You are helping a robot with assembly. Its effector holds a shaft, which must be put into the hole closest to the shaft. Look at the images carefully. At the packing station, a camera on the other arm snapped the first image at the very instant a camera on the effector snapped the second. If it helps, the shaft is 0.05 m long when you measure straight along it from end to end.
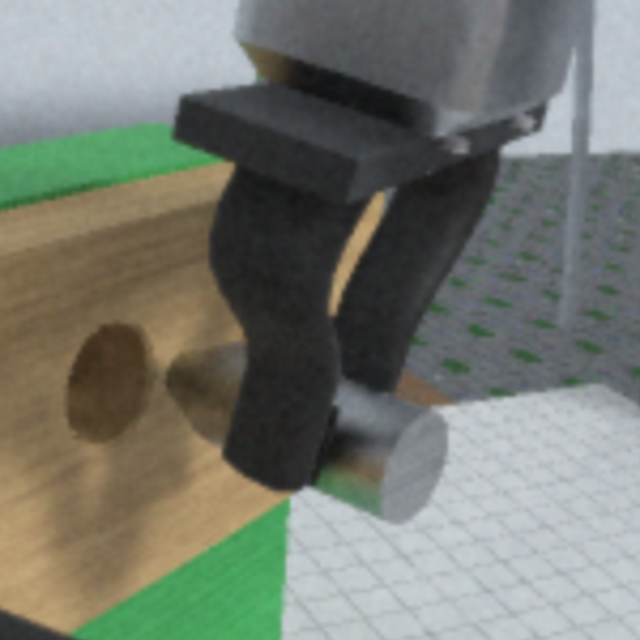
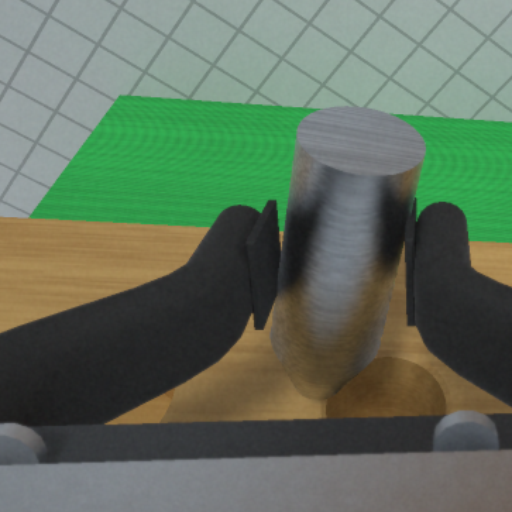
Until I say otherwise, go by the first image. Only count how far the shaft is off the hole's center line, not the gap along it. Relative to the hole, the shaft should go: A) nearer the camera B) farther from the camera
A

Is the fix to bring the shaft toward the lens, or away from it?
Toward the lens, 11.2 mm.

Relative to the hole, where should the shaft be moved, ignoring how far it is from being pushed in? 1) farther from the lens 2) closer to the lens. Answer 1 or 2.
2

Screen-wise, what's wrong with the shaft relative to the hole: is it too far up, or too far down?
It's too far up on the screen.

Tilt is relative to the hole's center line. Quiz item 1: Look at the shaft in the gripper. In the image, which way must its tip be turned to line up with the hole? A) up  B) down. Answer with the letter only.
B

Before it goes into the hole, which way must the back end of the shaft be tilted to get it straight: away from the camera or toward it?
The back end must be tilted 5° away from the camera.

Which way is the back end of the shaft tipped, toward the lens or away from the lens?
Toward the lens
